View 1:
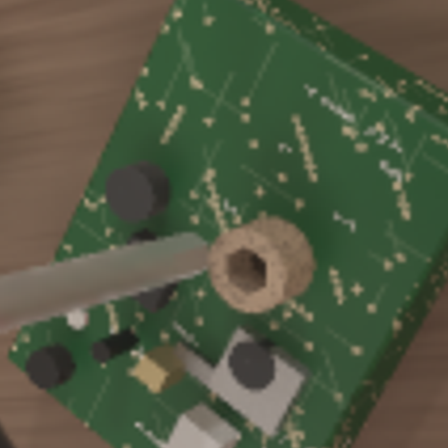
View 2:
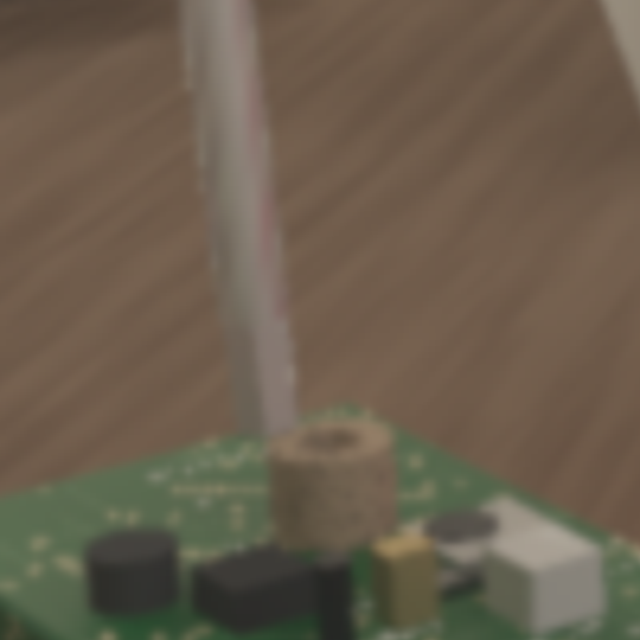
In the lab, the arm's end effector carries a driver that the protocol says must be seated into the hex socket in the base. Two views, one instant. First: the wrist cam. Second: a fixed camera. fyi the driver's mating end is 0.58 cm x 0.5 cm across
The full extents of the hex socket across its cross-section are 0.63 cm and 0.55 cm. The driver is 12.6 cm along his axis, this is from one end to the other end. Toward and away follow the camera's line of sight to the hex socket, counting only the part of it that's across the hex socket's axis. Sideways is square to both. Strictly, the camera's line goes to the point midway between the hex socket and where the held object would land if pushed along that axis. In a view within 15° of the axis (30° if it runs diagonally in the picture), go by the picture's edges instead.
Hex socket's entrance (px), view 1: (246, 270)
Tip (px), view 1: (193, 253)
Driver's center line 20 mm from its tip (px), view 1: (113, 274)
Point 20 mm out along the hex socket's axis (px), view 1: (167, 306)
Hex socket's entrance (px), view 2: (329, 440)
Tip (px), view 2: (269, 431)
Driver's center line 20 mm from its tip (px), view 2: (240, 202)
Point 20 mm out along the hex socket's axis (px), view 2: (316, 218)
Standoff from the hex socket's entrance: 2.7 mm
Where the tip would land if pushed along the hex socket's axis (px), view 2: (271, 461)
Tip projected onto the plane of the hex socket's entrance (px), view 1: (203, 249)
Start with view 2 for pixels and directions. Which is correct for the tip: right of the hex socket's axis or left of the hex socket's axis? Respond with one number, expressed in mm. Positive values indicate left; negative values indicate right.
5.0
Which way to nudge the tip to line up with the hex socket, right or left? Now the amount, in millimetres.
5.0 mm right
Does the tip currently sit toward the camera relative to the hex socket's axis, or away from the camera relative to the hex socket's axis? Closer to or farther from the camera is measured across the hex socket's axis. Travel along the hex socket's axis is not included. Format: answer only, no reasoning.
Toward
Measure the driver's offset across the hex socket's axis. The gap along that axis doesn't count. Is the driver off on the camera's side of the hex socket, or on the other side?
the camera's side
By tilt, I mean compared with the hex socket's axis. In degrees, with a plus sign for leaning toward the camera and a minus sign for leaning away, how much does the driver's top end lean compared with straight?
-3°
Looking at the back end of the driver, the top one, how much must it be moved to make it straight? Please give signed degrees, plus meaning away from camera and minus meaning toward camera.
-3°
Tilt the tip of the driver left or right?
Left
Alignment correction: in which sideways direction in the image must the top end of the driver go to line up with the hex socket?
Right
